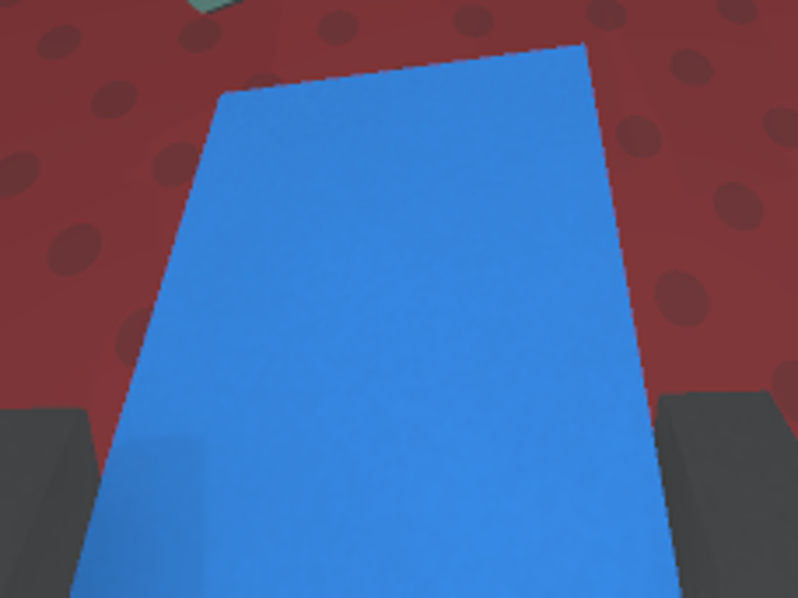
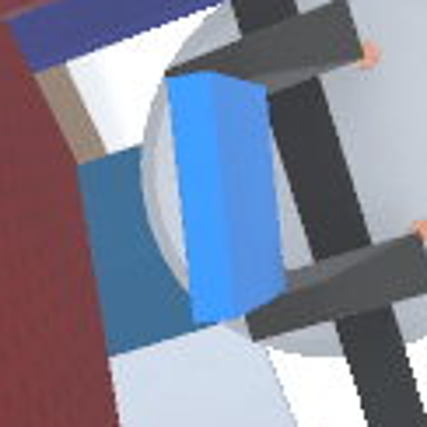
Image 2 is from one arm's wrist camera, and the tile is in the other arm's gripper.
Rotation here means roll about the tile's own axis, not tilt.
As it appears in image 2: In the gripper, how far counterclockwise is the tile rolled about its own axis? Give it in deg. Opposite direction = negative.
-12
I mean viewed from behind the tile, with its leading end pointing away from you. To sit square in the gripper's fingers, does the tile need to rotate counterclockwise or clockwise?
Clockwise
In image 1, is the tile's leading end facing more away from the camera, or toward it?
Away
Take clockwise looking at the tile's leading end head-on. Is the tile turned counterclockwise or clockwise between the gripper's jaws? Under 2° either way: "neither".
Clockwise
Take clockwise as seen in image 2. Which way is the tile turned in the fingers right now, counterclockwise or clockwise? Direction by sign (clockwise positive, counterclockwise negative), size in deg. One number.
12
